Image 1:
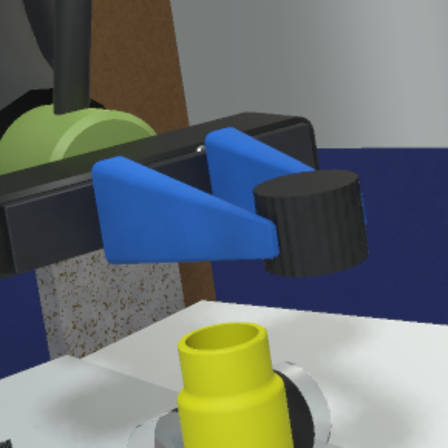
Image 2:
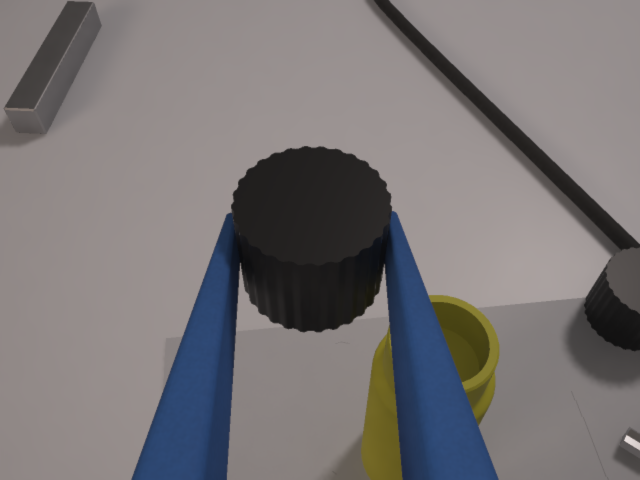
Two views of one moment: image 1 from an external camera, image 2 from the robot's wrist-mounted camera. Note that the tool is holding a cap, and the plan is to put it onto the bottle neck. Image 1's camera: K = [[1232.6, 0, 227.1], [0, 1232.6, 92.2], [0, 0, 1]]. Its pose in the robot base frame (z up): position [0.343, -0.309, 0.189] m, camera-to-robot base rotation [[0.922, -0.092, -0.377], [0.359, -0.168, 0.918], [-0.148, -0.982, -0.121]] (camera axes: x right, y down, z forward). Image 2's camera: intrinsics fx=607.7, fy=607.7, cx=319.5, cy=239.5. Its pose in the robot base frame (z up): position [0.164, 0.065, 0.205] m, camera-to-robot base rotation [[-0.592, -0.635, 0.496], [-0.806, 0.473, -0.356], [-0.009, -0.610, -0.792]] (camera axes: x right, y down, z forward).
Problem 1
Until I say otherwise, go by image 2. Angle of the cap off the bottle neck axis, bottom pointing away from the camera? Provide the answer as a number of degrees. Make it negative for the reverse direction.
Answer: -1
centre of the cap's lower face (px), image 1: [316, 260]
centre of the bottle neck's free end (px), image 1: [221, 336]
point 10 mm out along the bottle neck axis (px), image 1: [216, 303]
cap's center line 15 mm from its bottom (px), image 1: [309, 210]
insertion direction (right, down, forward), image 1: [0.15, 0.98, 0.12]
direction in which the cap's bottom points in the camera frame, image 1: [0.15, 0.98, 0.14]
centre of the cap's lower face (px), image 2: [312, 271]
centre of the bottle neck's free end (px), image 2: [443, 341]
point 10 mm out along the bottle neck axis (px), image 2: [450, 319]
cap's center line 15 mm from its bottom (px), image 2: [312, 228]
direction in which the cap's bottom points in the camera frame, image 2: [0.00, 0.63, 0.78]
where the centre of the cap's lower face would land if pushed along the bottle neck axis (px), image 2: [313, 309]
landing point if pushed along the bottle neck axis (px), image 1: [323, 312]
